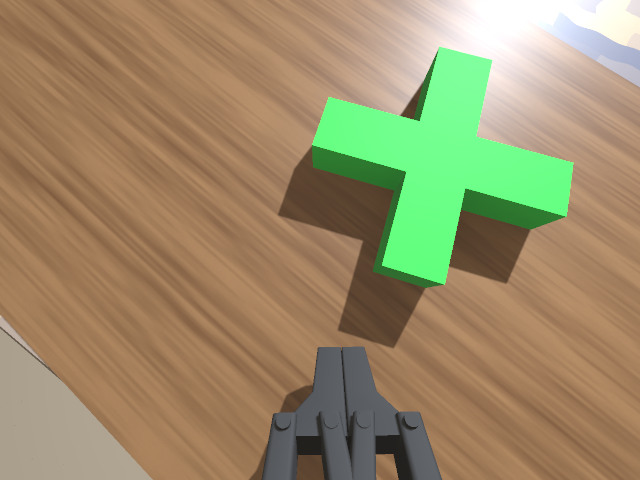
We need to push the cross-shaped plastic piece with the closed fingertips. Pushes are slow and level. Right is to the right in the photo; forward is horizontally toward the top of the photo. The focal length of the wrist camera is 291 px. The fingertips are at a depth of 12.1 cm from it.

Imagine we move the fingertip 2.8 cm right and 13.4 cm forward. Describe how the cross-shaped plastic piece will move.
It slides, and turns clockwise by about 25° (seen from above).

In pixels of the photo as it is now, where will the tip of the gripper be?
[390, 82]

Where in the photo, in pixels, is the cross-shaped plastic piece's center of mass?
[432, 165]

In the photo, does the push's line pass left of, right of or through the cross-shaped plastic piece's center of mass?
Left of it
